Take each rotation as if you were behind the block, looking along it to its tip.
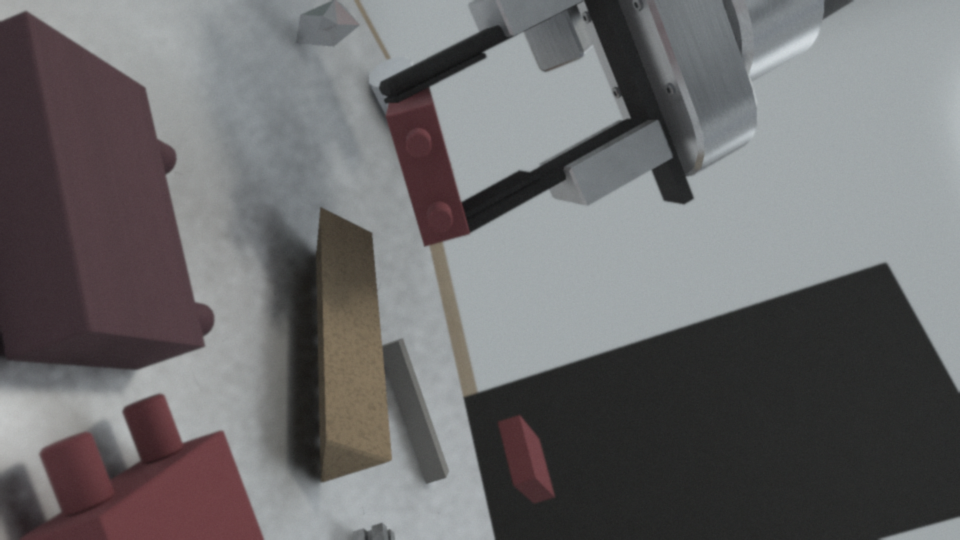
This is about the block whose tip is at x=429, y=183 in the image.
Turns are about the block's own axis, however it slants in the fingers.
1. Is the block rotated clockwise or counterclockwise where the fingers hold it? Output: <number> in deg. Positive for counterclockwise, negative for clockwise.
10
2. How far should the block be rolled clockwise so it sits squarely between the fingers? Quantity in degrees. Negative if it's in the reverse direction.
10
